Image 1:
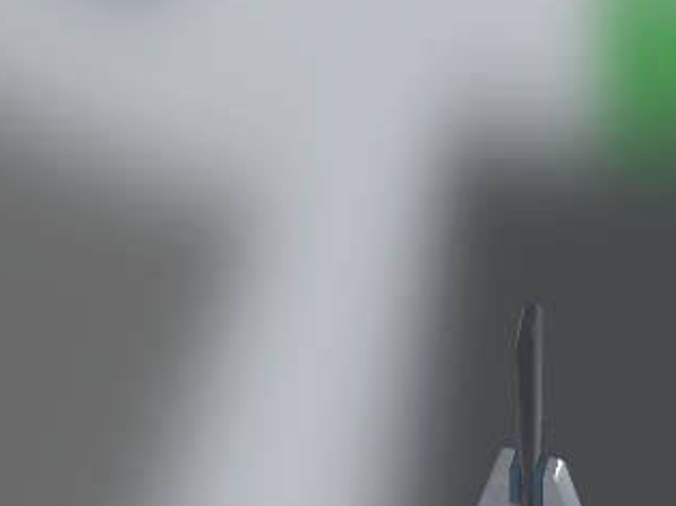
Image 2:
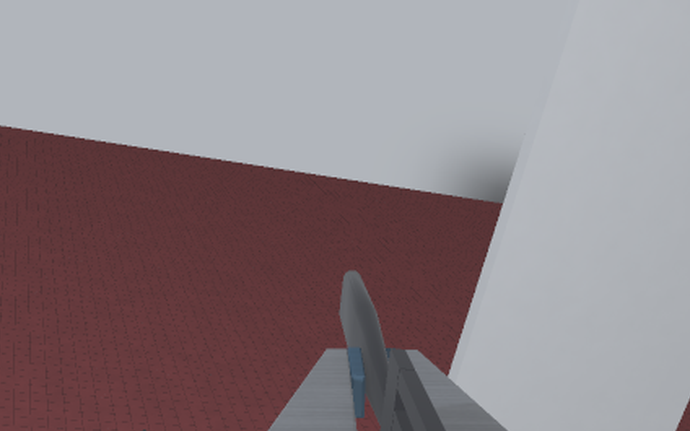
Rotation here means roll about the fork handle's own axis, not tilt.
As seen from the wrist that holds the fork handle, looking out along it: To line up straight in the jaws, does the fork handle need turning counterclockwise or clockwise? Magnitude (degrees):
counterclockwise, 5°
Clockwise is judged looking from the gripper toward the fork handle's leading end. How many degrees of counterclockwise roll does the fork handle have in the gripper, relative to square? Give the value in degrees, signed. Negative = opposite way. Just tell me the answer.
-5
